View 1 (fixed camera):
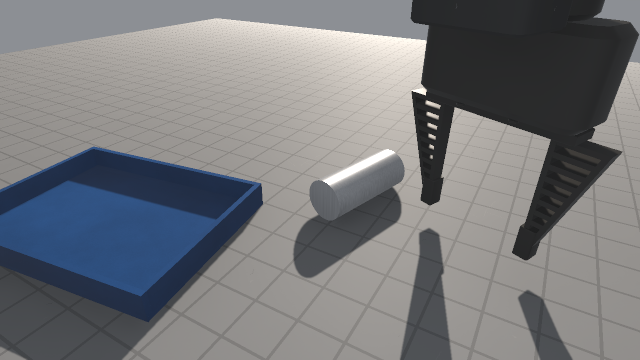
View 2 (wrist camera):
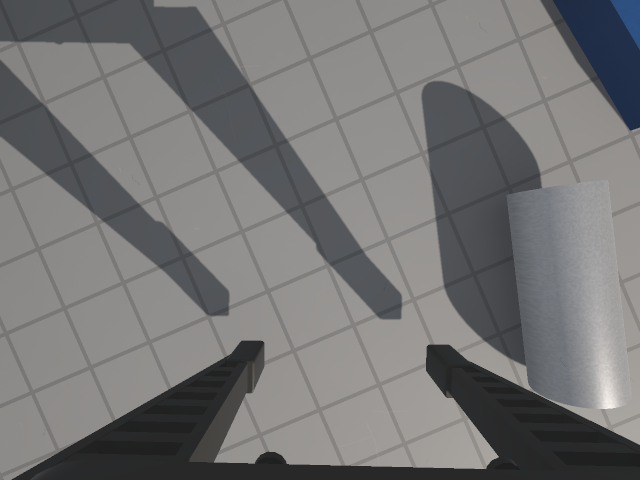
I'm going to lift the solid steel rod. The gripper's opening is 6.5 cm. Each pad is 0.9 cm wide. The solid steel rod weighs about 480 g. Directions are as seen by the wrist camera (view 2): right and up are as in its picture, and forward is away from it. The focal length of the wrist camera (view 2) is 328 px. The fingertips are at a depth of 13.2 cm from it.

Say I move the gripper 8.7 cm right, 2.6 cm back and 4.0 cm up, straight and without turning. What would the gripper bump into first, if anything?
The solid steel rod

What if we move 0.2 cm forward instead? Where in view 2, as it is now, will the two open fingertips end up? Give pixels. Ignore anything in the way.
[265, 353] and [424, 356]
